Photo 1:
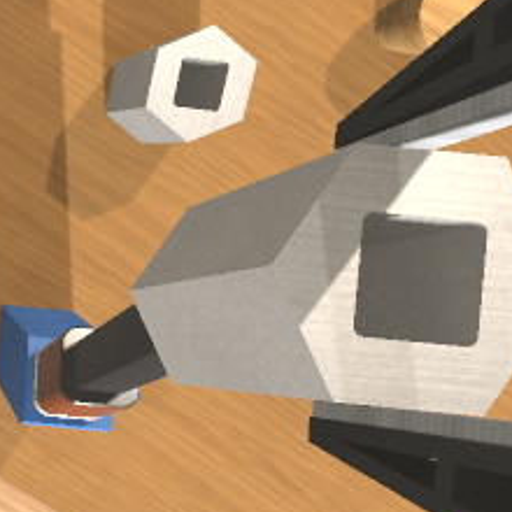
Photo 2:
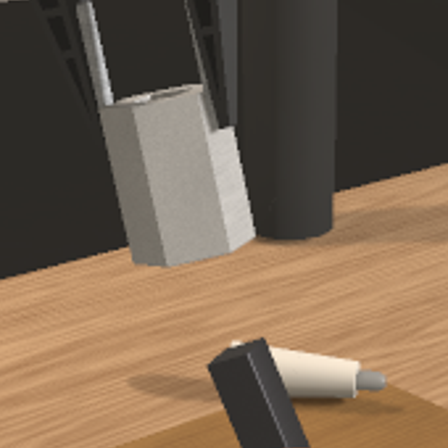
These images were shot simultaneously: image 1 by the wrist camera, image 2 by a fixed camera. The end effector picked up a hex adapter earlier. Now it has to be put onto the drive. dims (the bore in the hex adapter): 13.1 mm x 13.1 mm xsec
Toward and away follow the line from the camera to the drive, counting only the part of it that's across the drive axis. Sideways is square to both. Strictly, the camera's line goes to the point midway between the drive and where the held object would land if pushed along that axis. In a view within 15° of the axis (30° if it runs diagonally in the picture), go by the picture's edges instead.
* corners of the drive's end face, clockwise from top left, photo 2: [205, 366], [224, 349], [265, 336], [247, 353]
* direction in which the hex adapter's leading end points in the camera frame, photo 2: [0.19, 0.96, 0.19]

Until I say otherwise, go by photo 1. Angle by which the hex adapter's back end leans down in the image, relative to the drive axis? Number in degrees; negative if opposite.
10

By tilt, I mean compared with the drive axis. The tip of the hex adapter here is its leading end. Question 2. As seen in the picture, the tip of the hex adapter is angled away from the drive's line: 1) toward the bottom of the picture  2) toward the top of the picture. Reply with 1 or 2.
2
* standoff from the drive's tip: 29.2 mm
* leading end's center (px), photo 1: [229, 300]

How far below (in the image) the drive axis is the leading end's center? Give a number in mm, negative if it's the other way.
0.0
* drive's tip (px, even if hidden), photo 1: [188, 321]

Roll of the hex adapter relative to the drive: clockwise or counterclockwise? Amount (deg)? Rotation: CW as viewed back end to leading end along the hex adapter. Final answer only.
0 degrees
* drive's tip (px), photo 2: [235, 351]
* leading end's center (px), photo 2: [194, 250]
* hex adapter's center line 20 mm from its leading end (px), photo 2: [178, 173]
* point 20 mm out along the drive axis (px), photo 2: [205, 280]
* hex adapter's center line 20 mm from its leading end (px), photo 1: [307, 292]
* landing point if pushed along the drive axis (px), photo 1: [155, 338]
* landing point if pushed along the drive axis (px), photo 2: [239, 356]

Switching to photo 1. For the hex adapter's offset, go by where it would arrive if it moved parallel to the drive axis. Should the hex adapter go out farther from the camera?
Yes
